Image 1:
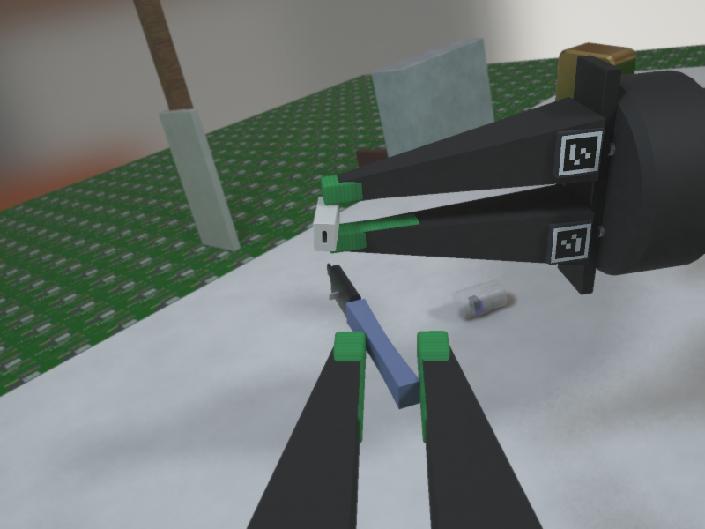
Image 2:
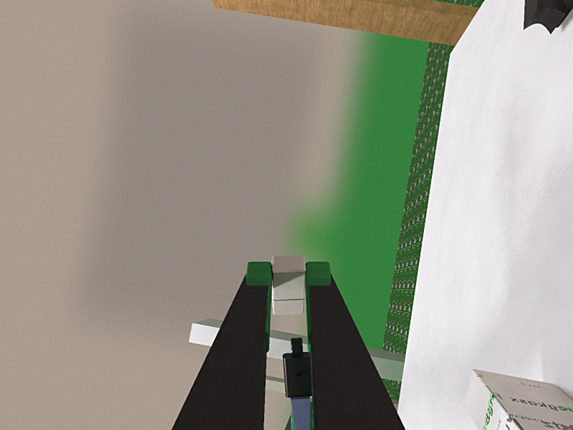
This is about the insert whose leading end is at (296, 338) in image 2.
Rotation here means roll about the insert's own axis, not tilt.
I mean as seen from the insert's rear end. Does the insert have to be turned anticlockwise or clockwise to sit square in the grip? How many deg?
anticlockwise, 0.8°
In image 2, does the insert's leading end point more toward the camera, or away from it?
toward
